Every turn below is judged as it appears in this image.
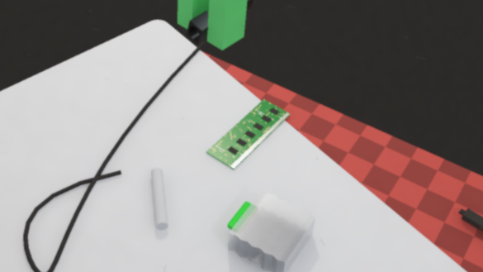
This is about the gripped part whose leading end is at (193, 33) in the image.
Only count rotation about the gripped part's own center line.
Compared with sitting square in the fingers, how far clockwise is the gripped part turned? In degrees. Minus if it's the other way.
14
